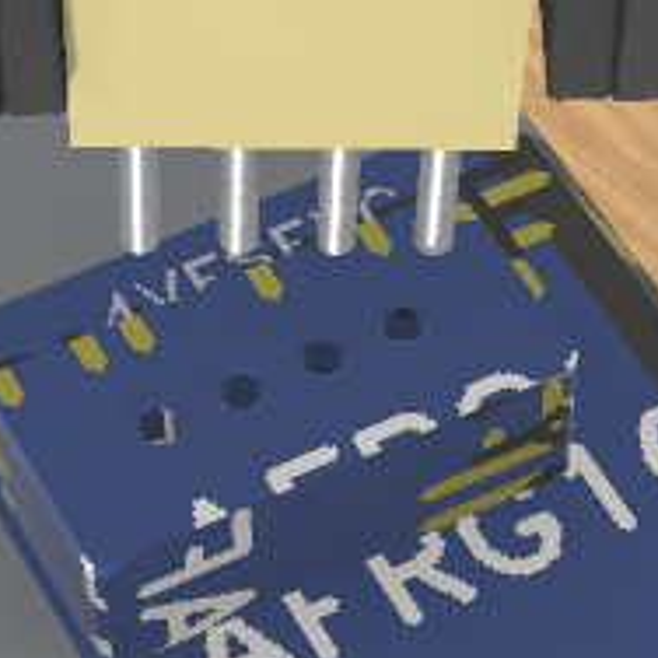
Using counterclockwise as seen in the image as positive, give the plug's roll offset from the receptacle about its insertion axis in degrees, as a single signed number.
-26
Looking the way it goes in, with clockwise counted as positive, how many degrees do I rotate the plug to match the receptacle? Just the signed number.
-26
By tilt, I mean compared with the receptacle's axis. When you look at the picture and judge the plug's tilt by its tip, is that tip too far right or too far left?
The tip is too far left.
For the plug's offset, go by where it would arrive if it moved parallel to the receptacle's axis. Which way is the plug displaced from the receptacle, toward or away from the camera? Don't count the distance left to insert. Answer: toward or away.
toward
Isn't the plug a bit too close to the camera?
Yes
